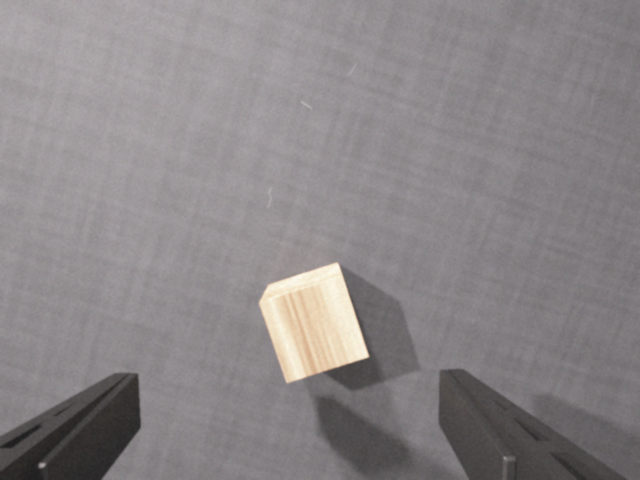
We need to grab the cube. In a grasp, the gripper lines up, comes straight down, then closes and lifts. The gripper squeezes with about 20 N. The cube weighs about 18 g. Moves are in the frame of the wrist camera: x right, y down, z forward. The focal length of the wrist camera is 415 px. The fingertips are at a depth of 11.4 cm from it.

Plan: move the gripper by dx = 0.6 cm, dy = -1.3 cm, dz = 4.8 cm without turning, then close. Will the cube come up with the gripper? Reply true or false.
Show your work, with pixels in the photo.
Open fingertips: (208, 320) and (417, 318)
Their height above the table: 1.7 cm
Way in: clear.
The fingers overlap it by 1.4 cm from their tips.
Width at the pads: 3.6 cm
Once gripped, the pads press on it about 5° from head-on.
Weight: about 18 g
Center of mass: (314, 317), 0.1 cm horizontally from the middle of where it's gripped
The pads can hold that.
Answer: true
